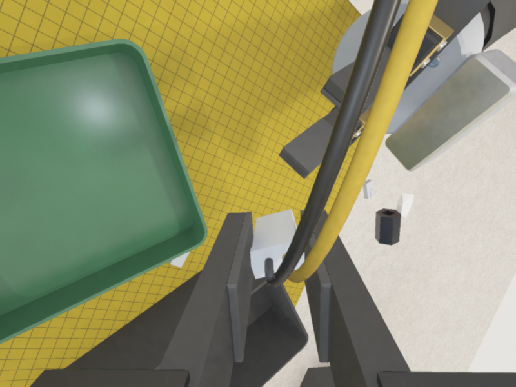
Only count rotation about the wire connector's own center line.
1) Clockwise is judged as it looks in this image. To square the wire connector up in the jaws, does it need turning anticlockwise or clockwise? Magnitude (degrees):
clockwise, 14°
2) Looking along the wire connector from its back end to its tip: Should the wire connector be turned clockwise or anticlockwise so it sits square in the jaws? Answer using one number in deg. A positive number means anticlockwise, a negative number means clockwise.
-14
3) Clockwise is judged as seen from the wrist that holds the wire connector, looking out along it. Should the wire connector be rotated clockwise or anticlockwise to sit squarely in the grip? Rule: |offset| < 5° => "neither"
clockwise
